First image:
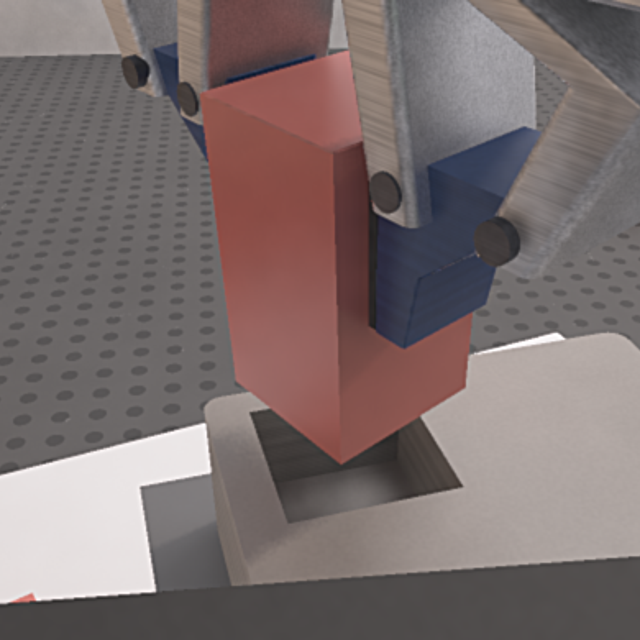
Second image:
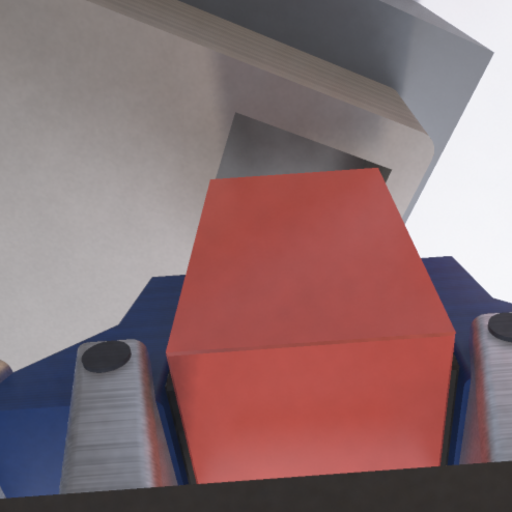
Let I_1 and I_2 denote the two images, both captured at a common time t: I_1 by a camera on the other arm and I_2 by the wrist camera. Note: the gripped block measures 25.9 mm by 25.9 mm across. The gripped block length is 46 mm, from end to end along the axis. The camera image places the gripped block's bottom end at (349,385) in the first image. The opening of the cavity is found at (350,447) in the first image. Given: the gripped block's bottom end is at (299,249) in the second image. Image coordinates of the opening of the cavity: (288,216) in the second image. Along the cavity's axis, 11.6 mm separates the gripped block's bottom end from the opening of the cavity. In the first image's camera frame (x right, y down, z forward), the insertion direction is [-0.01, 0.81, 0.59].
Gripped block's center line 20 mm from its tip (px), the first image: (347,276)
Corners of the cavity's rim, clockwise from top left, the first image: (249,412), (401,385), (464,487), (287,524)
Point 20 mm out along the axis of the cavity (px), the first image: (352,346)
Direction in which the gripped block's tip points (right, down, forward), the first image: [0.02, 0.78, 0.63]
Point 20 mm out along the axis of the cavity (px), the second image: (293,272)
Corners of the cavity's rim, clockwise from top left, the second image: (235,112), (392,169), (330,299), (191,259)
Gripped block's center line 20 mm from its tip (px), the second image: (304,312)
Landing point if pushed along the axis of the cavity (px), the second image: (295,219)
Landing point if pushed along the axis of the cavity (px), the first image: (348,442)

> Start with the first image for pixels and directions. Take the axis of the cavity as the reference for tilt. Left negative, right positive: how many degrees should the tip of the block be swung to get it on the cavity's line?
-2°

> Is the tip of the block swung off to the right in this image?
Yes.

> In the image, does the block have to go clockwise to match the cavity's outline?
Yes.

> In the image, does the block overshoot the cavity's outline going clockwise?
No.

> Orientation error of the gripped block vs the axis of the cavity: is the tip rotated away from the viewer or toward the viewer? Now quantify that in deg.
3° away

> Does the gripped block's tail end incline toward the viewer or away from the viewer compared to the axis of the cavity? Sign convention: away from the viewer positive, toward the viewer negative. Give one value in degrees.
-3

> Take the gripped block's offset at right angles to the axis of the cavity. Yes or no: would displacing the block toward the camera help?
Yes
